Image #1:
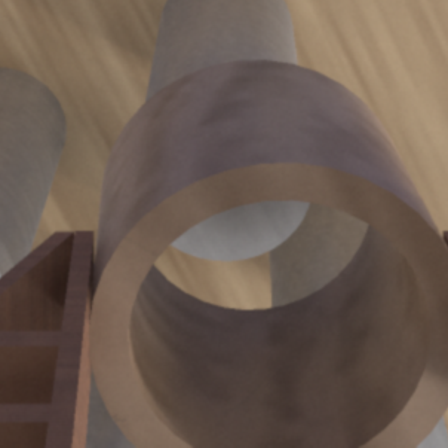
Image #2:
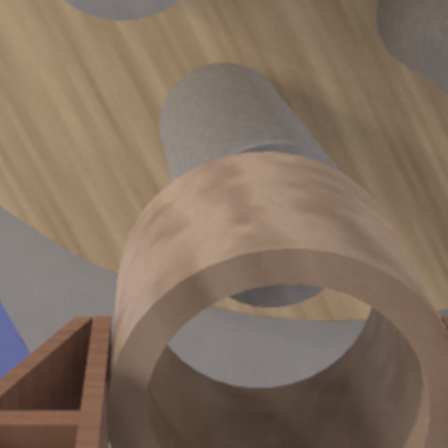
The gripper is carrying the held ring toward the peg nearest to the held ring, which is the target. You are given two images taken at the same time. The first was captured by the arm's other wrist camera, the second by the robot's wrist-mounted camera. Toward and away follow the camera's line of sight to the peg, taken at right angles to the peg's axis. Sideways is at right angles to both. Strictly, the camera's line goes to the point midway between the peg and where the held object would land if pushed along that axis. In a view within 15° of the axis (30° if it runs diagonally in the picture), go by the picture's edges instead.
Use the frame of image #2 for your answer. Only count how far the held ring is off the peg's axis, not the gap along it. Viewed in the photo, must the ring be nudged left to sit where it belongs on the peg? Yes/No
No
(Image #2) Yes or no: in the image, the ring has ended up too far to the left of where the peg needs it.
Yes
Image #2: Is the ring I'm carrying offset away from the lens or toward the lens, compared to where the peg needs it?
It's offset away from the lens.
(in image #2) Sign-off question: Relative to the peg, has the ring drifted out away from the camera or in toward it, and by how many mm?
Out away from the camera, 1.4 mm
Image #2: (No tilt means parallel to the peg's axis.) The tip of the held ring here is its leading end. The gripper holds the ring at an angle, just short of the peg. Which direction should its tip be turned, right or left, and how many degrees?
Left, 6 degrees
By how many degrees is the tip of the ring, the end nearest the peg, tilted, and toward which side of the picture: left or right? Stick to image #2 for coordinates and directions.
6° to the right
